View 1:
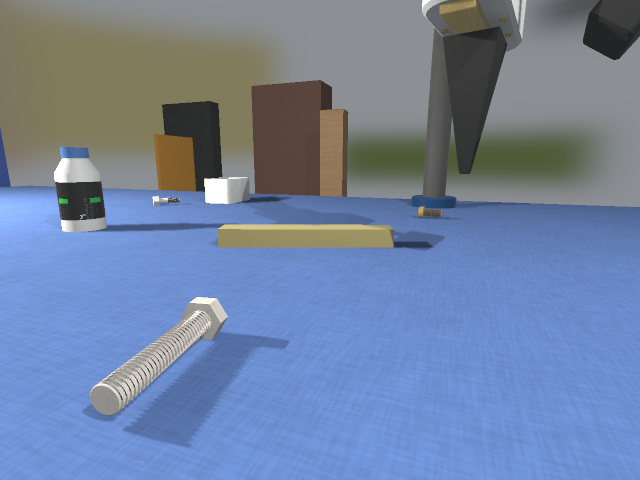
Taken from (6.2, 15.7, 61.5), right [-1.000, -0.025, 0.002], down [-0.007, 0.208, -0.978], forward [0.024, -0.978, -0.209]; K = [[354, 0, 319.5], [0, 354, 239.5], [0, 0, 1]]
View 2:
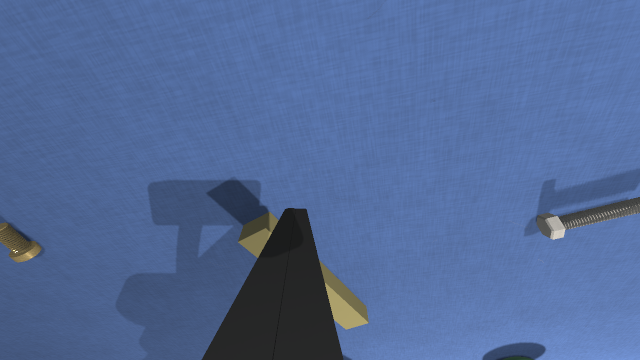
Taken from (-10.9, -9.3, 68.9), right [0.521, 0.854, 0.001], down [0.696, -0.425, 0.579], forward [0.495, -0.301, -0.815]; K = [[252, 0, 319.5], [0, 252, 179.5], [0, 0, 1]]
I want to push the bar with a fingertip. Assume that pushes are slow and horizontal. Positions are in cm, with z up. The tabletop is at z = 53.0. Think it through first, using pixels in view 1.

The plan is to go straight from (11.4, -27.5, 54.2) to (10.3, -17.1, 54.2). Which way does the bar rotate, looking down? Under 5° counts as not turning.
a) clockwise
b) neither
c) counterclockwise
Center of mass: (306, 235)
Path: (286, 224) to (285, 242)
Looking along the push, its line passes 2.2 cm right of the center of mass.
Pushing on the right turns it counterclockwise.
Answer: c
